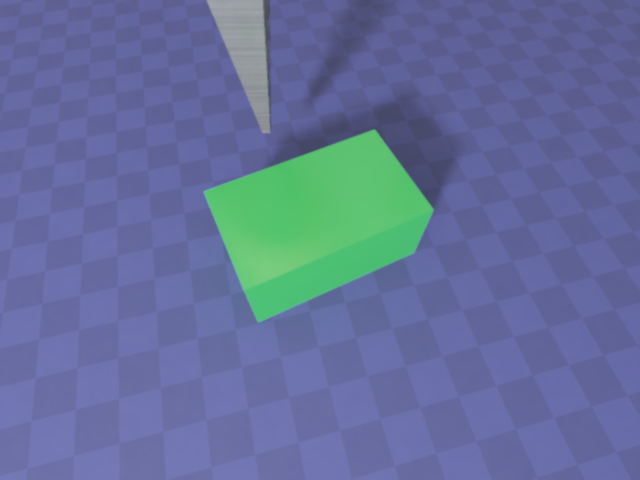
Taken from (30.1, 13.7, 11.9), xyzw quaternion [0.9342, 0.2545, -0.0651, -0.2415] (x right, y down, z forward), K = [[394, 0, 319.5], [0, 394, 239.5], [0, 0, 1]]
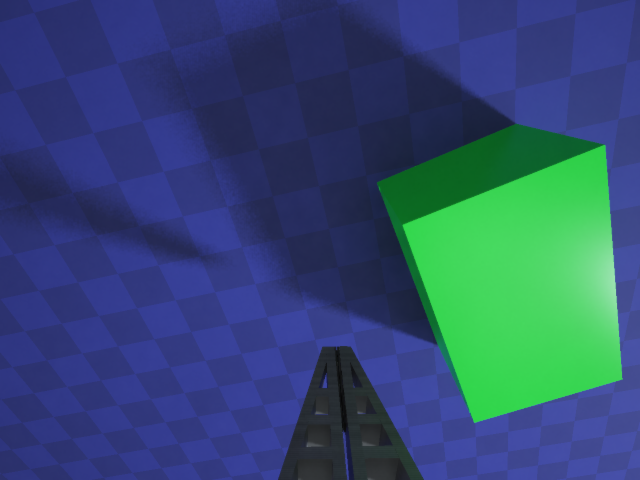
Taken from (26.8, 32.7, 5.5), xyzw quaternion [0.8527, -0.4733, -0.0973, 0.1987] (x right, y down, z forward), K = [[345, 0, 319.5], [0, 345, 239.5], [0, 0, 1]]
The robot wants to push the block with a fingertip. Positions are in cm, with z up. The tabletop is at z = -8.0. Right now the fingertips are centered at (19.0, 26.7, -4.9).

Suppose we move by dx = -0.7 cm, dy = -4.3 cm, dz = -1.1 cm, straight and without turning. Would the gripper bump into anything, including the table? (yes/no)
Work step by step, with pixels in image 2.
Path of the gripper's tip: (336, 350) to (402, 379)
Height above the table: 3.1 cm to 2.0 cm
Nothing is in the way.
Answer: no

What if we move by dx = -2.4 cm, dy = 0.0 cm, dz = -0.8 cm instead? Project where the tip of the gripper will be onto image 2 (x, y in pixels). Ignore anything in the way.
(305, 372)

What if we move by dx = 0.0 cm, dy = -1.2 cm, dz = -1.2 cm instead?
(357, 341)
